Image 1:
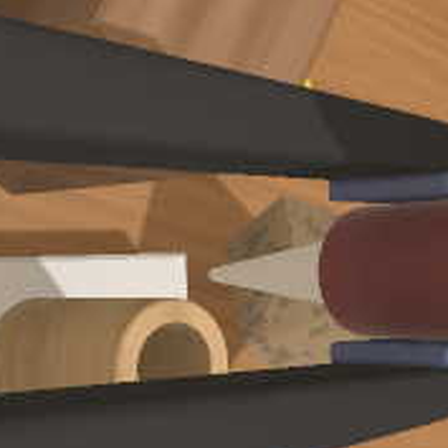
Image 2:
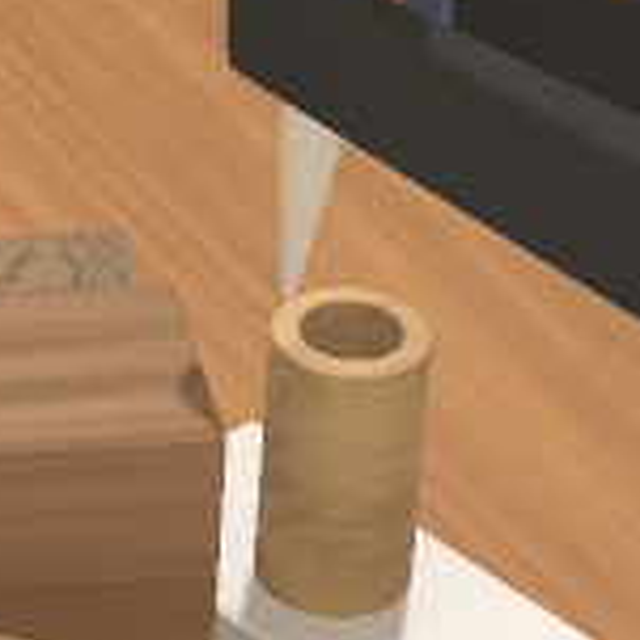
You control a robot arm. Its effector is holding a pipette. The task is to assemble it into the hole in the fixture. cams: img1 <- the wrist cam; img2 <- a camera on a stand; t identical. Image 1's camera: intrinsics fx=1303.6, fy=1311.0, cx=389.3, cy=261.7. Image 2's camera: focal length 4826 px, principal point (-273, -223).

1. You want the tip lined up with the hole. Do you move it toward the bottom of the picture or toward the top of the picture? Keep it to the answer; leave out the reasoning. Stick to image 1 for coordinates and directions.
down
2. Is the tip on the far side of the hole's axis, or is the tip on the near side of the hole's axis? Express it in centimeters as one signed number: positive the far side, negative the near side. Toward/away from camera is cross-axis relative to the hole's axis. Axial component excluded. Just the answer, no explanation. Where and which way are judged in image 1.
-0.2
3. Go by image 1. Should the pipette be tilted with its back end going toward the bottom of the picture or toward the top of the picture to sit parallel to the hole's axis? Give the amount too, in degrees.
0°
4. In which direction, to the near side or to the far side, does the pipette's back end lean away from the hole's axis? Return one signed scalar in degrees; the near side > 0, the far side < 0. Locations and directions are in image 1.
6
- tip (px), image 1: (214, 274)
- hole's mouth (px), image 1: (175, 367)
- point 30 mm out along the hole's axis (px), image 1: (315, 377)
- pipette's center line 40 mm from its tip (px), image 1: (404, 270)
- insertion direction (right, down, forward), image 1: [-0.71, 0.02, 0.70]
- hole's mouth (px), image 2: (351, 330)
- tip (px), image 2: (287, 295)
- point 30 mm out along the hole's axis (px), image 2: (367, 124)
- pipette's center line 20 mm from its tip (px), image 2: (308, 163)
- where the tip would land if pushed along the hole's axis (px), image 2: (281, 373)
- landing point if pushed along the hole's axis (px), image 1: (165, 275)
